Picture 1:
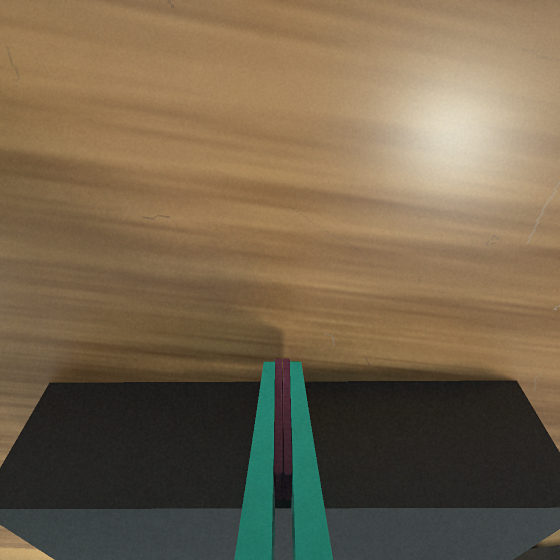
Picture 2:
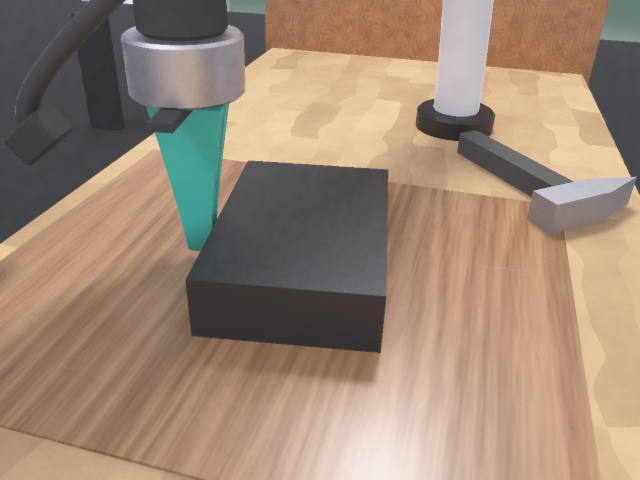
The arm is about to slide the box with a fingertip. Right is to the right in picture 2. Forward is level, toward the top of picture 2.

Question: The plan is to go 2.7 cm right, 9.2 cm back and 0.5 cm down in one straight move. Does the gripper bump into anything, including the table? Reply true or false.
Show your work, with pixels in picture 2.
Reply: Path of the gripper's tip: [202, 247] to [221, 334]
Height above the table: 0.9 cm to 0.4 cm
After 1.3 cm, a finger hits the box at [215, 223].
Answer: true
